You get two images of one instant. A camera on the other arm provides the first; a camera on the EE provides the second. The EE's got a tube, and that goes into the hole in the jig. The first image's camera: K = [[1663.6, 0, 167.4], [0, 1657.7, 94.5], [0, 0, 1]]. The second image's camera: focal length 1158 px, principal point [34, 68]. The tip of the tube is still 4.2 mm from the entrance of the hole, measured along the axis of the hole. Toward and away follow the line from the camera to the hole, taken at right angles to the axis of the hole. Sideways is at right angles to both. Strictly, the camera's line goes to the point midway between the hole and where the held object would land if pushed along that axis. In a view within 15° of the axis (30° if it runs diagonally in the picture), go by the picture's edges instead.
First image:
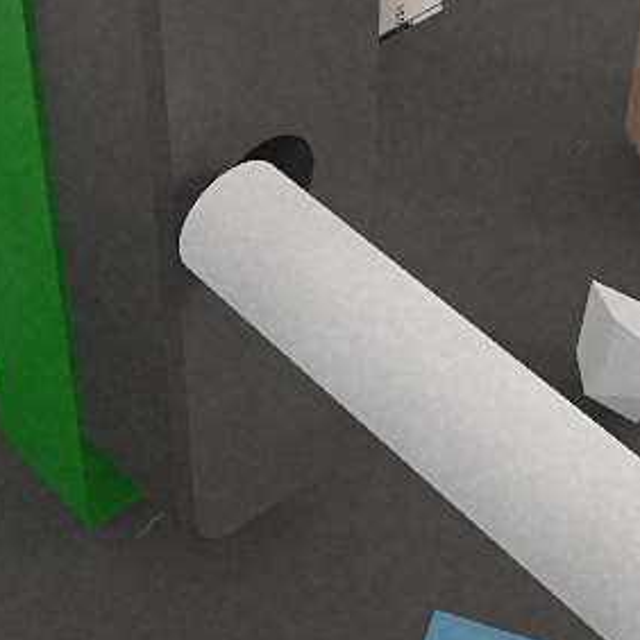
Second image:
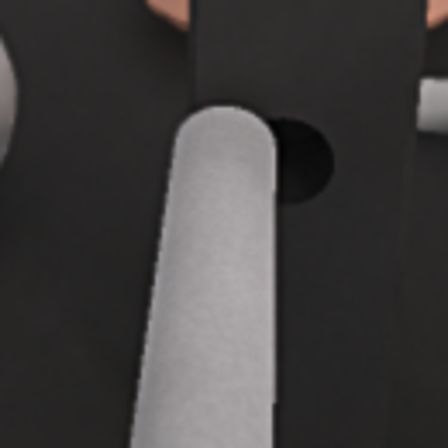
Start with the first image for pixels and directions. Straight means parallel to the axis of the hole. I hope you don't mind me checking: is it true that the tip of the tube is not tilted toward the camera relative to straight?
No
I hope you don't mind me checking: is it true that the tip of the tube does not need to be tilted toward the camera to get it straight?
Yes
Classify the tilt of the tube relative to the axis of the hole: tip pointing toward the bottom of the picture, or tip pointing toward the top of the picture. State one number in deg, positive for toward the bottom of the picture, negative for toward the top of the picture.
-1
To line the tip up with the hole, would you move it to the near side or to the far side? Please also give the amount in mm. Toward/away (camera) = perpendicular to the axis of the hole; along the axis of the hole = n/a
7.8 mm to the far side
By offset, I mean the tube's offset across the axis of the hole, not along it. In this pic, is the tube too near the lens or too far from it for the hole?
Too near
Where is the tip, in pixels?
[230, 216]
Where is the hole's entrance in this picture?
[264, 191]
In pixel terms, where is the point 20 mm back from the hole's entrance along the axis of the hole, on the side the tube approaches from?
[392, 290]
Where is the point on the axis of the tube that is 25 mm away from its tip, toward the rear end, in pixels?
[401, 360]
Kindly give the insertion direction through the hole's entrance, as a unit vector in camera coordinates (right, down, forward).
[-0.61, -0.47, 0.64]
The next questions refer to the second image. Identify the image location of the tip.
[224, 149]
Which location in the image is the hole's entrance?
[282, 162]
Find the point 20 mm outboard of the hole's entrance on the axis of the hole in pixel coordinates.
[280, 240]
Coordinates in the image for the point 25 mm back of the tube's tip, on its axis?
[216, 259]
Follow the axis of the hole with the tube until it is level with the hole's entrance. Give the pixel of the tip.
[226, 135]
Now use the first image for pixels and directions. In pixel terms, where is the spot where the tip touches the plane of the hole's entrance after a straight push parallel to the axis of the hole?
[205, 196]
